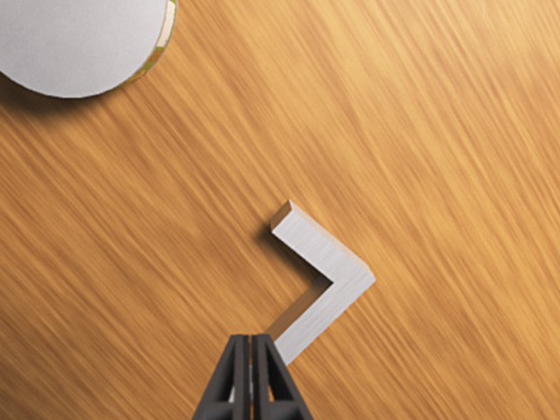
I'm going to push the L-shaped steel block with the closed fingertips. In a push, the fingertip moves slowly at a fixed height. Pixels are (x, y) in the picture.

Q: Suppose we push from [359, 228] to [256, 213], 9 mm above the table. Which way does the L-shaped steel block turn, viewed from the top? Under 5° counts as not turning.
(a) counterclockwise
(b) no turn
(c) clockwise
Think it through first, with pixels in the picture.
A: In the picture, it goes mostly left.
The center of mass is at [297, 306].
The push's line passes above the center of mass.
Pushing left, above the center of mass, turns it counterclockwise.
Answer: a
